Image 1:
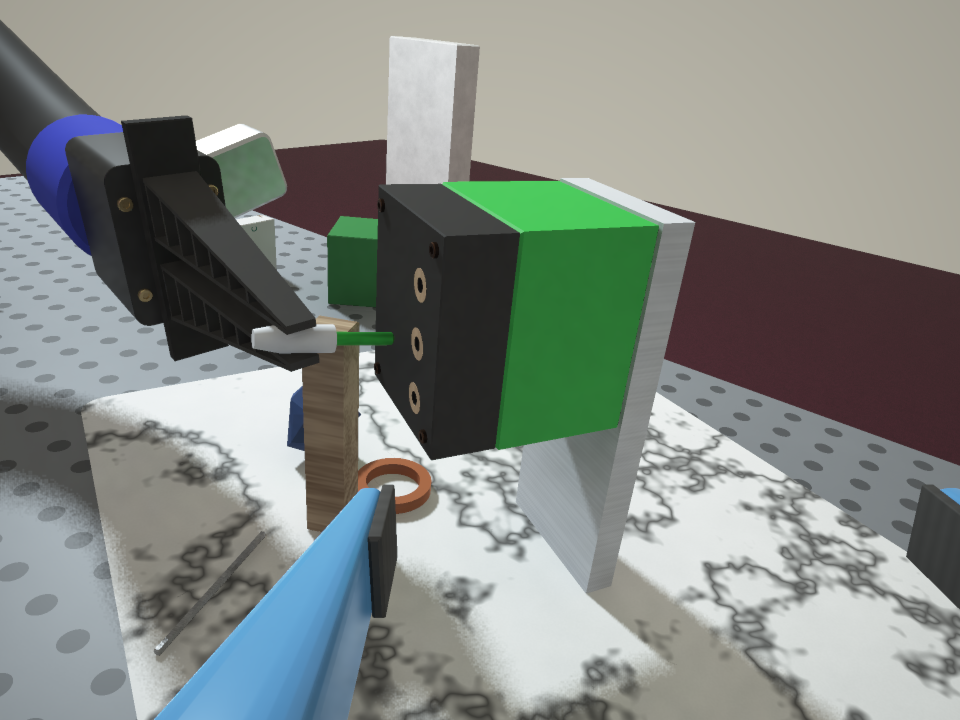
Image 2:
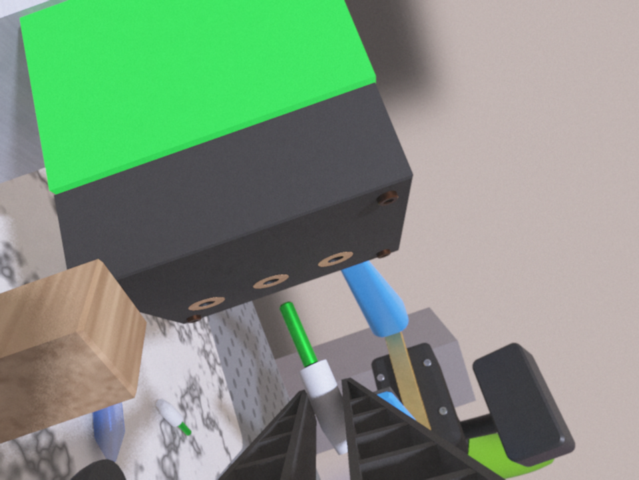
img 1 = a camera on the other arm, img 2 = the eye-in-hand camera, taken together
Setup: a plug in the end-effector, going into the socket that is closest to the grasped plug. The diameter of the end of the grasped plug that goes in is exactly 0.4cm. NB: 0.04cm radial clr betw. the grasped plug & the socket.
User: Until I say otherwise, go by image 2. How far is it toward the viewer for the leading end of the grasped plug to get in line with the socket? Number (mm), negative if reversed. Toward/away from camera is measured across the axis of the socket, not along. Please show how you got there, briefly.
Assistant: Image 2: leading end at (285, 303), socket at (271, 281)
Image 1: leading end at (392, 338), socket at (417, 344)
Let g be the gap along the axis, d the offset away from image 2's camera, and s the offset to the right in image 2
s ≈ 1.9 mm
In image 2 it looks 6.8 mm out along the axis: 0.97 g + 0.24 d = 6.8
In image 1 it looks -2.4 mm across the axis (down is positive): 0.57 d - 0.82 s = -2.4
Solving: g = 7.4 mm, d = -1.5 mm
=> -1.5

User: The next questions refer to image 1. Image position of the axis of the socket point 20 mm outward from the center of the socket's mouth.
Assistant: (352, 351)

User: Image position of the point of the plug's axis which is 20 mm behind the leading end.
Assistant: (326, 338)

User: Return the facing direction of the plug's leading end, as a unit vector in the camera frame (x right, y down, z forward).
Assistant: [0.89, -0.02, 0.45]

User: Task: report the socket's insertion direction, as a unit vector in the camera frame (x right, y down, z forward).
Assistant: [0.90, -0.12, 0.41]

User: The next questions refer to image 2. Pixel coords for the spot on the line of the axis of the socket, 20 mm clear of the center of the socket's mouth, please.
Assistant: (292, 351)

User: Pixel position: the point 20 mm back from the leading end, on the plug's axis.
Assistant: (315, 373)

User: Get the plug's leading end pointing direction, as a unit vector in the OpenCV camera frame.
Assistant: [-0.41, -0.87, 0.29]

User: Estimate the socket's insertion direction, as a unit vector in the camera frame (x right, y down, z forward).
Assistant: [-0.31, -0.91, 0.28]

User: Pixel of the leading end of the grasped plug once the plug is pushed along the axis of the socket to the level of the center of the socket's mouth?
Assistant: (277, 278)

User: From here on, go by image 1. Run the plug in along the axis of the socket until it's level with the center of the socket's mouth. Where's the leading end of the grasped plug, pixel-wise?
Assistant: (416, 336)
